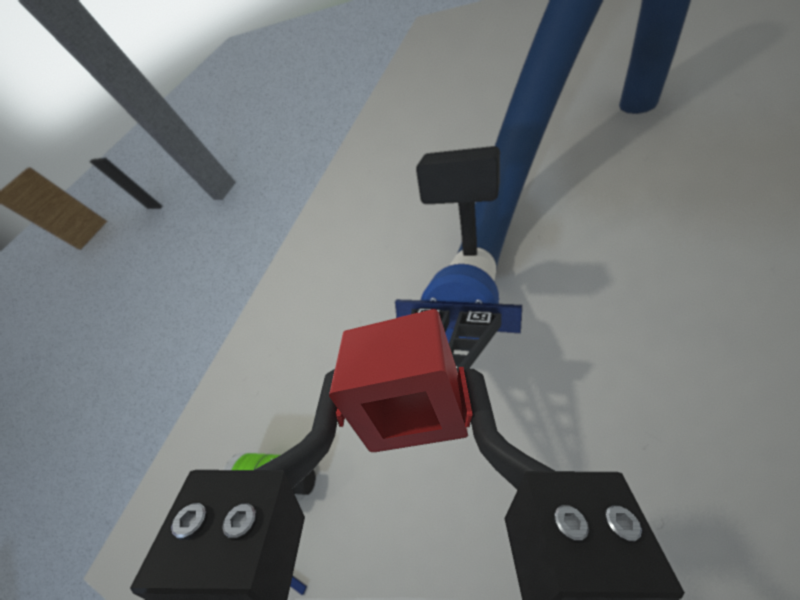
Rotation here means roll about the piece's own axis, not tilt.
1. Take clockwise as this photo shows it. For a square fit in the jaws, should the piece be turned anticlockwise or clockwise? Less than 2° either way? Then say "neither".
clockwise
